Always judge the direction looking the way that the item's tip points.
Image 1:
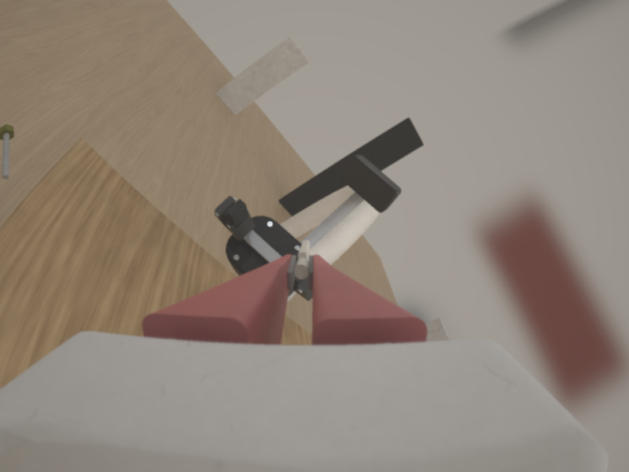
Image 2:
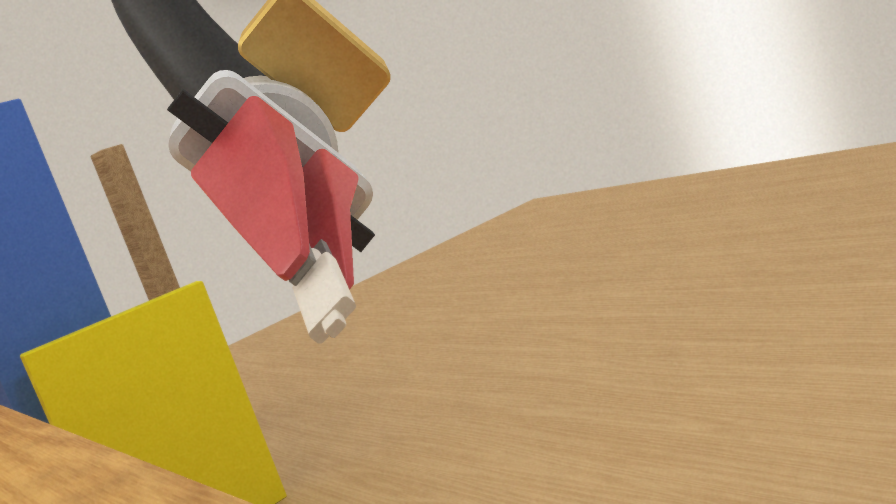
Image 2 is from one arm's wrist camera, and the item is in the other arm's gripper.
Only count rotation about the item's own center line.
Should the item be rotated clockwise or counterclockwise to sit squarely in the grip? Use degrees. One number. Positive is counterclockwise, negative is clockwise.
-5
